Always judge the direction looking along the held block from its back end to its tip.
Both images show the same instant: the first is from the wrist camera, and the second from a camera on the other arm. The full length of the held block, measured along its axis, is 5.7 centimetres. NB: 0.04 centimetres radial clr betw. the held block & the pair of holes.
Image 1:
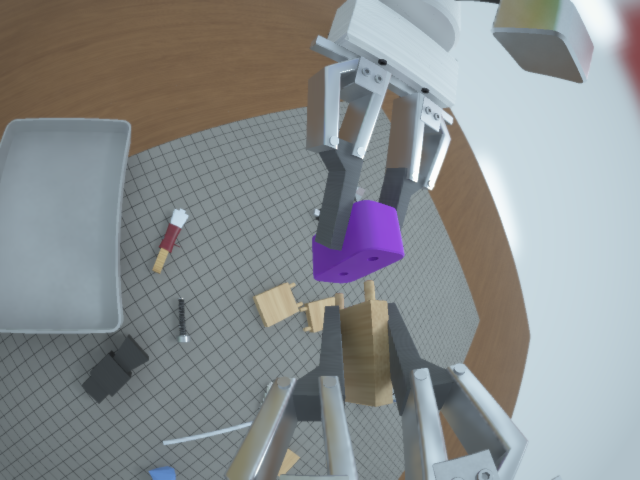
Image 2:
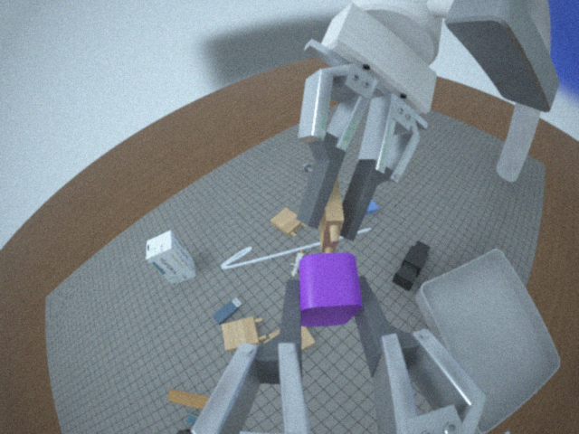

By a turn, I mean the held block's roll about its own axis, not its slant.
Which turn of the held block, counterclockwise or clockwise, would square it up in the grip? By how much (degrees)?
counterclockwise, 31°
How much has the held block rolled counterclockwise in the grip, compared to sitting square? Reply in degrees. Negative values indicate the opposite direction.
-31
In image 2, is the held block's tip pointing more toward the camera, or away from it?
toward
